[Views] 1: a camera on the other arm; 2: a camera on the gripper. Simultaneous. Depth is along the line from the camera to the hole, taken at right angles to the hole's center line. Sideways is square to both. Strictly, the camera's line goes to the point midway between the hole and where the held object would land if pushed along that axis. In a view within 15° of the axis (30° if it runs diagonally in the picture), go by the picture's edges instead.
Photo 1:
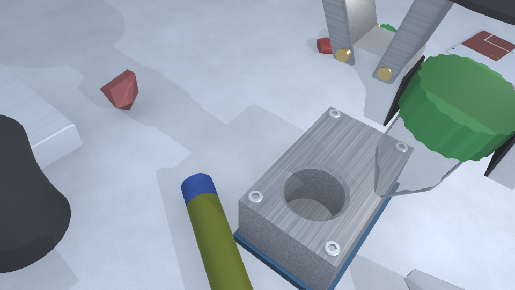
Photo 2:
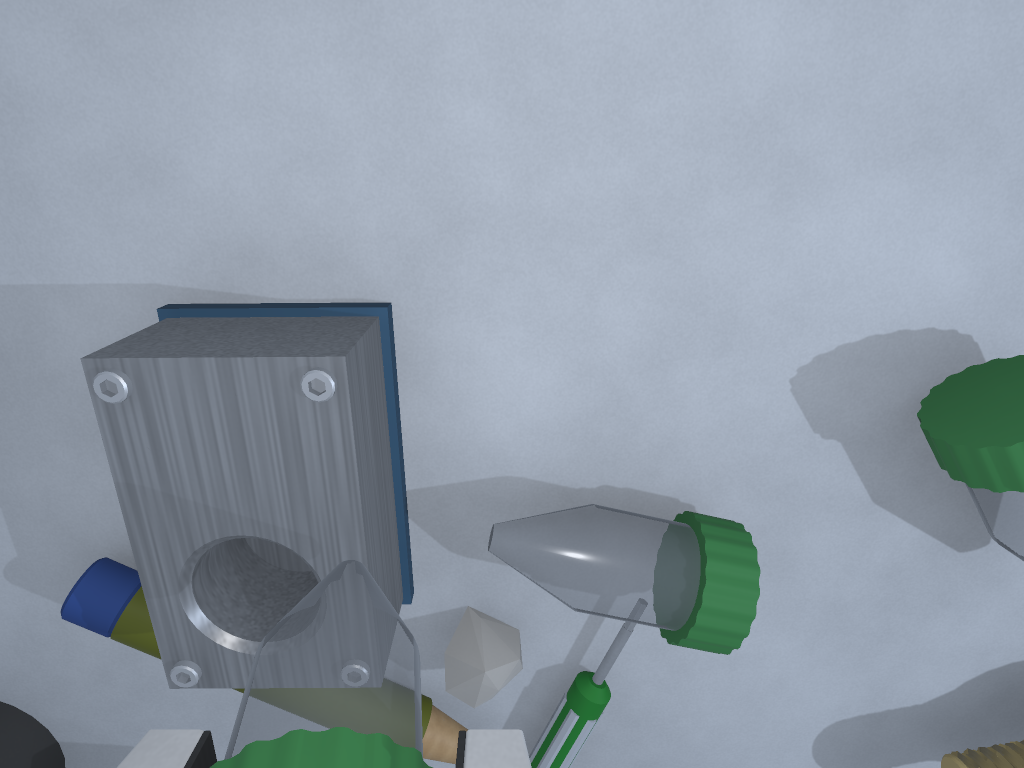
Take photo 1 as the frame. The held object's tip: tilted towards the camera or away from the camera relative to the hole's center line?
away
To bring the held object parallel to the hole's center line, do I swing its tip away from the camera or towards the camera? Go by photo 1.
towards
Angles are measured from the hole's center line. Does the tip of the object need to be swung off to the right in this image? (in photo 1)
Yes.
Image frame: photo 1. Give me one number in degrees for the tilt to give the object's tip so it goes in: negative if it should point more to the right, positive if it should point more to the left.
-9°
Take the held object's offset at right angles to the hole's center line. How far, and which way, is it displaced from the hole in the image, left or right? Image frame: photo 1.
27.6 mm right
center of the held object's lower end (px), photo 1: [381, 190]
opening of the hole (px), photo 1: [314, 190]
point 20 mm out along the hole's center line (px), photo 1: [322, 163]
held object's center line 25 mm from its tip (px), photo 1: [409, 160]
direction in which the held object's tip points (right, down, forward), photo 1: [-0.16, 0.58, 0.80]
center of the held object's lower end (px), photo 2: [350, 573]
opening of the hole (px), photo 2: [253, 597]
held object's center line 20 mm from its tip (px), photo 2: [341, 647]
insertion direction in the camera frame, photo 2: [0.00, -0.35, 0.94]
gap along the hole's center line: 8.3 mm
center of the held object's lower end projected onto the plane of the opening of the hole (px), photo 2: [359, 549]
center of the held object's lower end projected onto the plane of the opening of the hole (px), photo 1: [376, 201]
